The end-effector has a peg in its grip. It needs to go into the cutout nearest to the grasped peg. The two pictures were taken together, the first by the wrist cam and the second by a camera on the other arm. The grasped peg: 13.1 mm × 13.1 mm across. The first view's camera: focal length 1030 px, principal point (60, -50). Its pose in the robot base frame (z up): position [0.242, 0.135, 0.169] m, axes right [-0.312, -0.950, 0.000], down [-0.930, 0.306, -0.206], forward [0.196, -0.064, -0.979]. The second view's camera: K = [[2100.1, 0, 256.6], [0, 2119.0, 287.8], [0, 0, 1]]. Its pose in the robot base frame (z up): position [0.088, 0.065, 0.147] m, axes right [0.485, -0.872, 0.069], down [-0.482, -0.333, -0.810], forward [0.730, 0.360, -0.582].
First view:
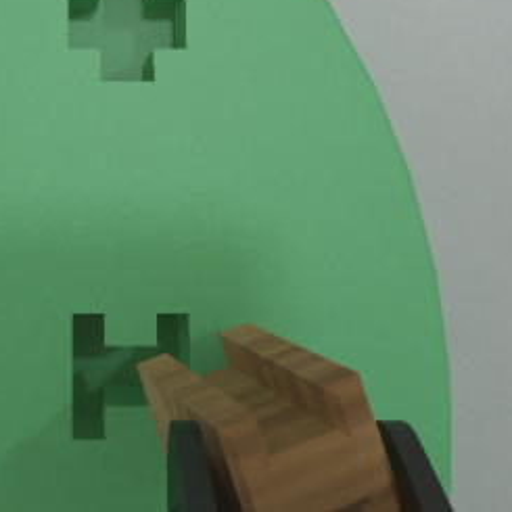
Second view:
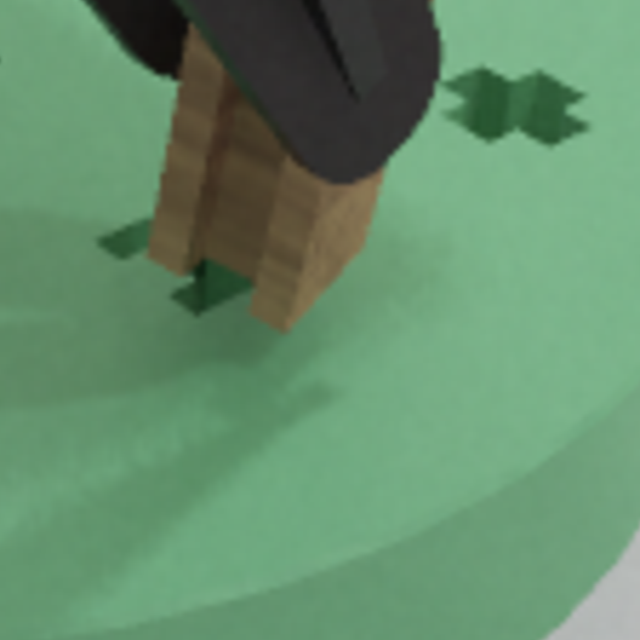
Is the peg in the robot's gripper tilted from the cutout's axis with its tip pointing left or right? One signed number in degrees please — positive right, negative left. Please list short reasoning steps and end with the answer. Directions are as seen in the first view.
Tip at (209, 402)
20 mm back along its center line: (277, 453)
If it were straight, that would be at (241, 452)
The difference has a component of 36.8 px right
At about 11.22 px/mm, that's 36.8 / 11.22 = 3.3 mm
Its back end leans asin(3.3 / 20) = 9° that way, so its tip points left
Answer: -9
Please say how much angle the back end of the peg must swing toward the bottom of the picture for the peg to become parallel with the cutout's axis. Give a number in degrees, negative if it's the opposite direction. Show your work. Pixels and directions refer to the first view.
Tip at (209, 402)
20 mm back along its center line: (277, 453)
If it were straight, that would be at (241, 452)
The difference has a component of 1.8 px toward the bottom of the picture
At about 12.12 px/mm, that's 1.8 / 12.12 = 0.1 mm
Its back end leans asin(0.1 / 20) = 0° that way
Answer: 0
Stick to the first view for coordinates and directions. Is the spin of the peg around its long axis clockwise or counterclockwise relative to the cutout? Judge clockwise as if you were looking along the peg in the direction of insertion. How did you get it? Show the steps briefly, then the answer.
Across its tip, its midline runs from (160, 421) to (256, 383)
Matched to the cutout, that would run from (157, 404) to (259, 400)
So it's rolled about 18° counterclockwise
Answer: Counterclockwise
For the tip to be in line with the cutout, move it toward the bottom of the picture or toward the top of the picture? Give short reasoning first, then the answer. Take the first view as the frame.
Tip at (209, 402), cutout at (131, 375)
Gap along the axis ≈ 4.3 mm
Pushed straight in, it lands at (203, 393)
Its miss has a component of 17.6 px toward the bottom of the picture
Scale that way ≈ 9.49 px/mm
Offset = 17.6 / 9.49 = 1.9 mm
Answer: Up
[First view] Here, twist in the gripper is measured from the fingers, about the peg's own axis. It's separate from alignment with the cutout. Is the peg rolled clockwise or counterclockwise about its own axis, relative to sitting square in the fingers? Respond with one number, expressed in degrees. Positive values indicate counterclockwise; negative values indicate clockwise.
18
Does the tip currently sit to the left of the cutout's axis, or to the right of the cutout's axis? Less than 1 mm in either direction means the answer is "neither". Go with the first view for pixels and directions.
Right
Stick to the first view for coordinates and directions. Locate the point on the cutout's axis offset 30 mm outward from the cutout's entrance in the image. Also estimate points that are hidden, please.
(155, 446)
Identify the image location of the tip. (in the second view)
(254, 260)
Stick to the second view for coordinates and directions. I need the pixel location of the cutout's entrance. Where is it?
(202, 250)
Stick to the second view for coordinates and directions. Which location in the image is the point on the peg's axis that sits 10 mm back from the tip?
(276, 165)
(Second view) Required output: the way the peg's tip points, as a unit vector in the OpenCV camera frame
[-0.17, 0.72, 0.67]
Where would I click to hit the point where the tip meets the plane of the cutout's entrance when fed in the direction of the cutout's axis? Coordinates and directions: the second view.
(251, 303)
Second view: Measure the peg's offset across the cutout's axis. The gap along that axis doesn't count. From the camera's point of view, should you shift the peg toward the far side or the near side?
The far side
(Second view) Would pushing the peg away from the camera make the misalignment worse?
No
